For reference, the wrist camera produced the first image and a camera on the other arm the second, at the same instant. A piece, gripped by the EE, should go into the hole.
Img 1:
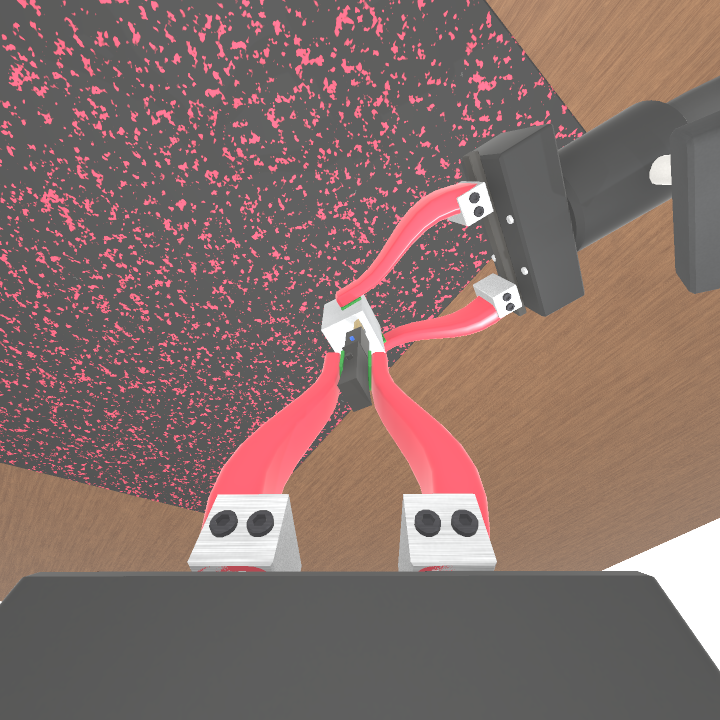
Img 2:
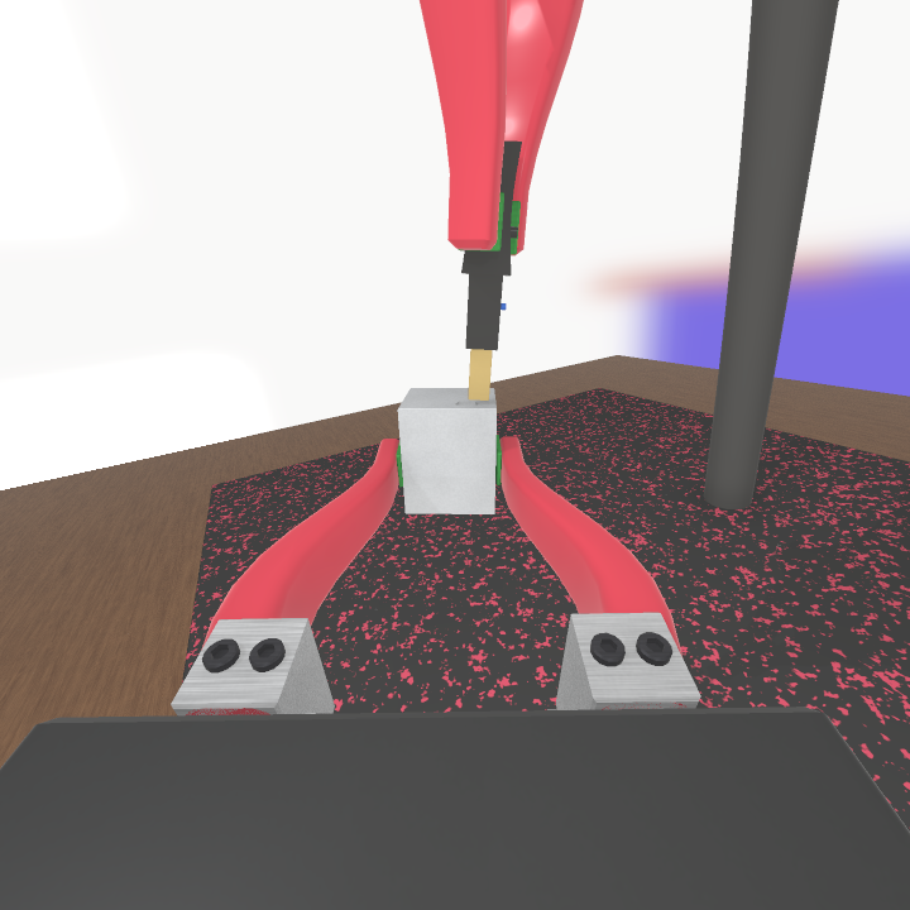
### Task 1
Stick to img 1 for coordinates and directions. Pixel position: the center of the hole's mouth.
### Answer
(360, 328)

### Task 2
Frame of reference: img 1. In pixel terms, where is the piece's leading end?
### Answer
(358, 324)

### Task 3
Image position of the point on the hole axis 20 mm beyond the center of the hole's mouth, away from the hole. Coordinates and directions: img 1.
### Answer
(361, 344)

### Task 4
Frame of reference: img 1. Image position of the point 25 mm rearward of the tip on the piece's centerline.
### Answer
(357, 343)

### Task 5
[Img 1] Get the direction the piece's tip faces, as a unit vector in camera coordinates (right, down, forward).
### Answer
[0.00, -0.50, 0.86]

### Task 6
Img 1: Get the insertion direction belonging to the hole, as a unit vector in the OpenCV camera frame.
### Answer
[-0.05, -0.53, 0.84]

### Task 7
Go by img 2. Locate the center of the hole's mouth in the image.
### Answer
(466, 403)

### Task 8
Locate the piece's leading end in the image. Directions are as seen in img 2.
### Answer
(478, 398)

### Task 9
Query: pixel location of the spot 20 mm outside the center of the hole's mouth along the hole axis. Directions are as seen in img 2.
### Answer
(466, 344)

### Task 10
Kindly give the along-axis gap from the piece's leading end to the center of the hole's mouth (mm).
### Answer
1.6

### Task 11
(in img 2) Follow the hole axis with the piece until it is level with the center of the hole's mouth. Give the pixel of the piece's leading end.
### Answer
(478, 403)

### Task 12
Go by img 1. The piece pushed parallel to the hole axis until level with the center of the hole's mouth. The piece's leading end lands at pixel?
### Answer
(358, 323)

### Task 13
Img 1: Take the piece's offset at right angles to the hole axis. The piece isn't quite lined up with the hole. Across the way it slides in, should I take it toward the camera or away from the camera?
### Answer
away

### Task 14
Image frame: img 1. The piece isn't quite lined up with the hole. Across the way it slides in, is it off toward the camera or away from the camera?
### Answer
toward

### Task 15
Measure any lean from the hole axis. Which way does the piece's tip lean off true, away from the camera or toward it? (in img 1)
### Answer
Away

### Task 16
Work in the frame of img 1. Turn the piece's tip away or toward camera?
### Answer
toward

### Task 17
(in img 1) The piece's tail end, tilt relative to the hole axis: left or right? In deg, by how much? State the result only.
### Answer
3° left

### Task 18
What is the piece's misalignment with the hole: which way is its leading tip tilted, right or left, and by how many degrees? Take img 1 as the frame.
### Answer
Right, 3 degrees

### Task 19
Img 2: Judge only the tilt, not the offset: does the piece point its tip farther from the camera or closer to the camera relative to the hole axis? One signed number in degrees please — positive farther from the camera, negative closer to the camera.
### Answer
-2
